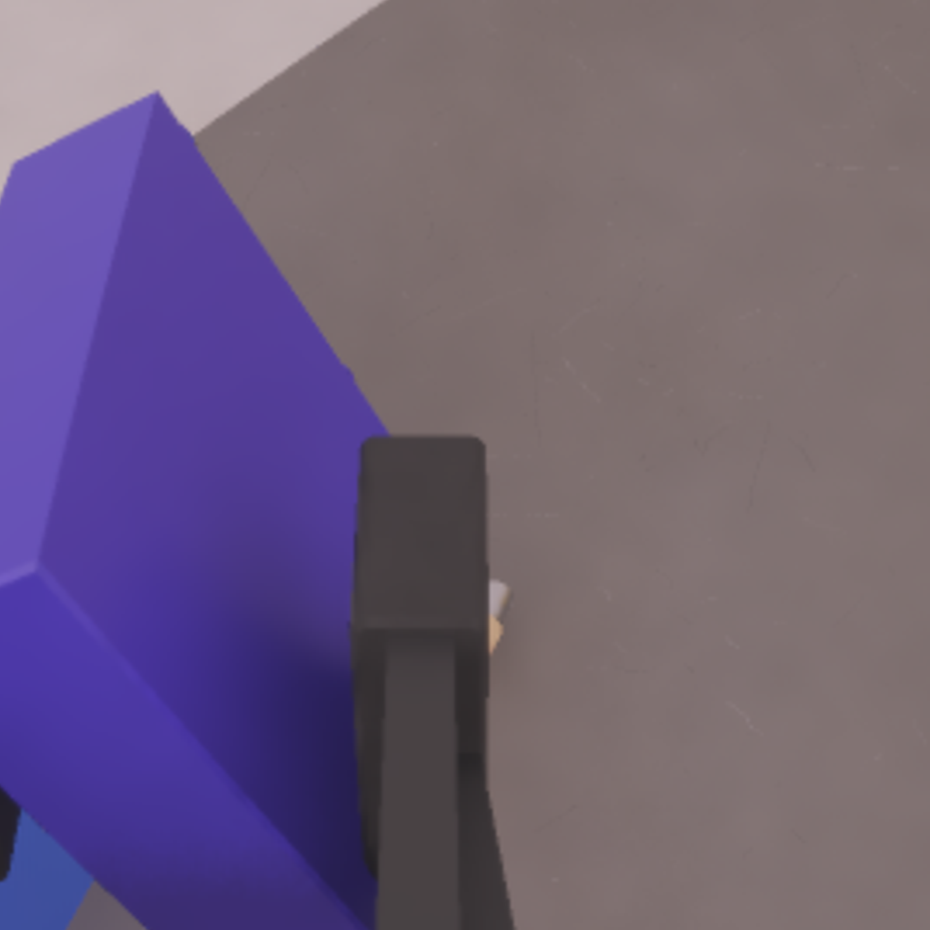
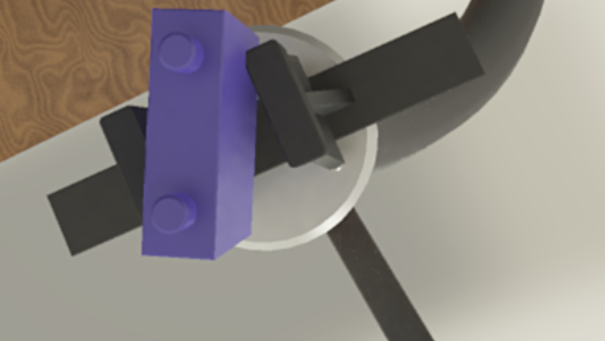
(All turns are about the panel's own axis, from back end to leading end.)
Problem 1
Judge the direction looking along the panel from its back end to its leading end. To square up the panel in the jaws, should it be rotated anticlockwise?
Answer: no
